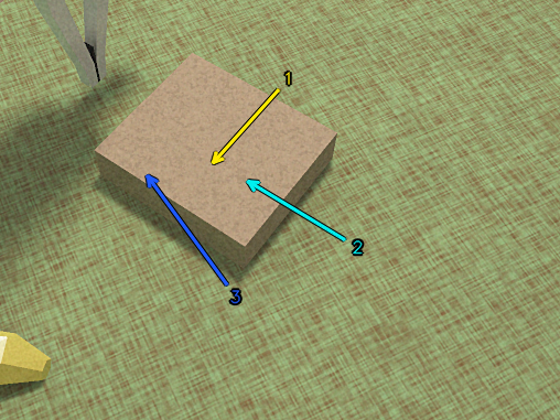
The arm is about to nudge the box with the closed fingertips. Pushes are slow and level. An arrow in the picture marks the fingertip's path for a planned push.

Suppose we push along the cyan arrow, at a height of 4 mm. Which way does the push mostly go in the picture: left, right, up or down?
left

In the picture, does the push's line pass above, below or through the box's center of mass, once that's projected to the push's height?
Through it

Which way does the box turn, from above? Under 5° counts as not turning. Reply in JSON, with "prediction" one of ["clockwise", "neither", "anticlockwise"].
{"prediction": "neither"}
